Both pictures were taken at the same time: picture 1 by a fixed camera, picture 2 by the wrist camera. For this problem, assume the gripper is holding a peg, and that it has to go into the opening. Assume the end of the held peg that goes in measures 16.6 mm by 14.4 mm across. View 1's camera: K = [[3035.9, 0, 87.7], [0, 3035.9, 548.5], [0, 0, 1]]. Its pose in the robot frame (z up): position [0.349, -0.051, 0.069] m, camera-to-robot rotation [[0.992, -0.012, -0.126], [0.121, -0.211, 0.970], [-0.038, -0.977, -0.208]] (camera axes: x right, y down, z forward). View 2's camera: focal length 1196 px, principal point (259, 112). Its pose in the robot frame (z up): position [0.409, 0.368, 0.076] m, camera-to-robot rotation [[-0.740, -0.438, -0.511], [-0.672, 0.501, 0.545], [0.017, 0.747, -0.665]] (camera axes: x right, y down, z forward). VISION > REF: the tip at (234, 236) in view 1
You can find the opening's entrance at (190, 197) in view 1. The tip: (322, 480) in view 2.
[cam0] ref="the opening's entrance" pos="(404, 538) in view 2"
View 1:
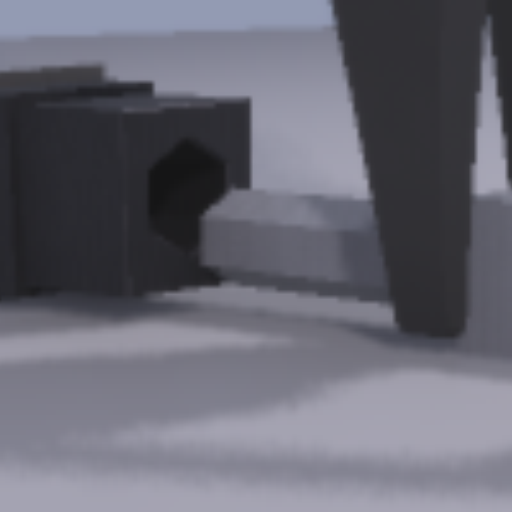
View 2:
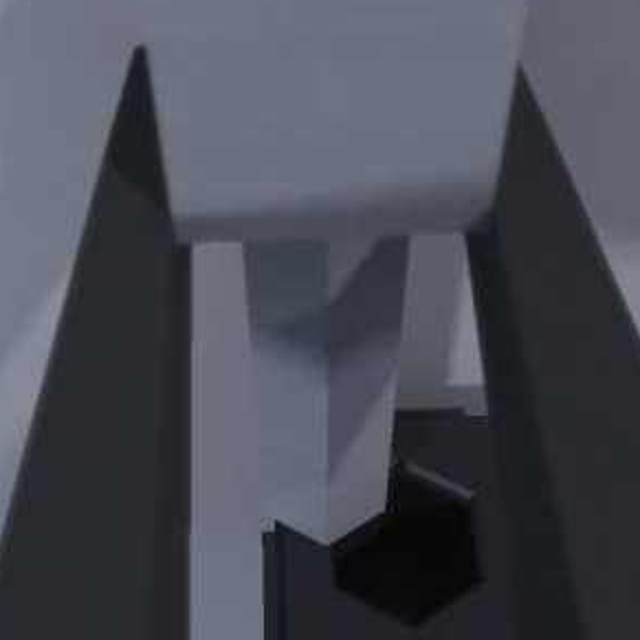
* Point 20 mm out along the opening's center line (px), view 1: (269, 203)
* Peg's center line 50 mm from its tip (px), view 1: (439, 258)
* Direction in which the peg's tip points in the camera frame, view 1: [-0.61, -0.15, 0.78]
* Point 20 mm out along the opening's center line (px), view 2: (411, 463)
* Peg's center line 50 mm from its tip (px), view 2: (323, 237)
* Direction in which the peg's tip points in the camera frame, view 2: [0.04, 0.67, 0.74]
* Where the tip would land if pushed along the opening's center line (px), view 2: (322, 481)
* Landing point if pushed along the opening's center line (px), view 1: (233, 236)

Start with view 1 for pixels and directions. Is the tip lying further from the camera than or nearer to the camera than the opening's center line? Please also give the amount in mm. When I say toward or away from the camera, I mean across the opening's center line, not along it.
Further, 10 mm

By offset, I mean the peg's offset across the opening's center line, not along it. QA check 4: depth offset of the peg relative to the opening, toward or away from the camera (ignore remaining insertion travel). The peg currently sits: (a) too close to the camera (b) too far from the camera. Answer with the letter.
b

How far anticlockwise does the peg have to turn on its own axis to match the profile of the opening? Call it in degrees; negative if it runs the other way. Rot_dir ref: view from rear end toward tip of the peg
0

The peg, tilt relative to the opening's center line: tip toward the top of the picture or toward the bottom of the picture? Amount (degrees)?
Up, 1°

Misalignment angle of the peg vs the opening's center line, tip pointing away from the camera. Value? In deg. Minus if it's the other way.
1

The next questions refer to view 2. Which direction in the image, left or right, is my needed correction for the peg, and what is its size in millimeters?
Right, 10 mm
